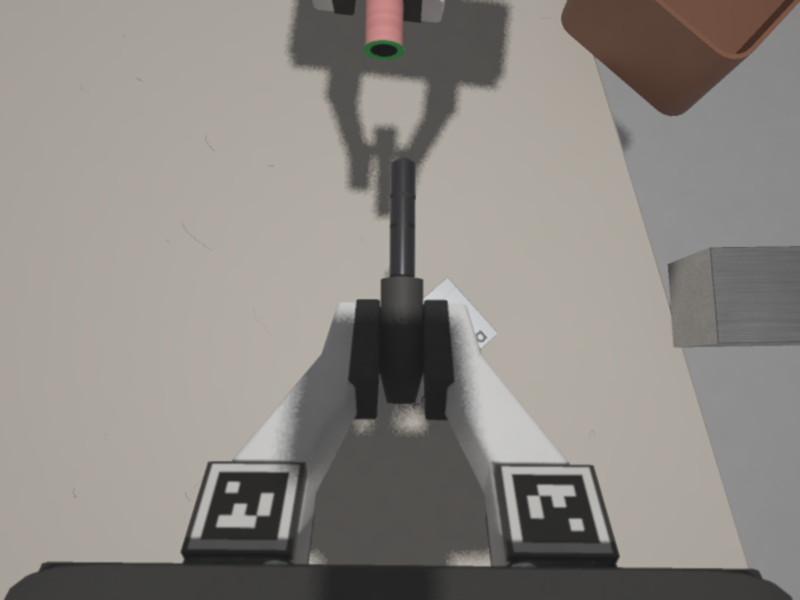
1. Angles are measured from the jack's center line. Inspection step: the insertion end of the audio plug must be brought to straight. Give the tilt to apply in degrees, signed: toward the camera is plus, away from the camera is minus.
4°
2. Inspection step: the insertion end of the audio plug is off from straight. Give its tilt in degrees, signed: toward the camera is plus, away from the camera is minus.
-4°
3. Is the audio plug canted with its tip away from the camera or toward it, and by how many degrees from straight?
Tip away from the camera, 4°
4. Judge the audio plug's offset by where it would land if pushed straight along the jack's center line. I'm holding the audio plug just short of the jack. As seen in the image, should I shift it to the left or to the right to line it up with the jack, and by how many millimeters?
To the left, 5.2 mm
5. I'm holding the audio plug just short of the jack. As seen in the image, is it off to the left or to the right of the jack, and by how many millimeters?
To the right, 5.2 mm
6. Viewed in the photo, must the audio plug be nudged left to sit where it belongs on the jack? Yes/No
Yes
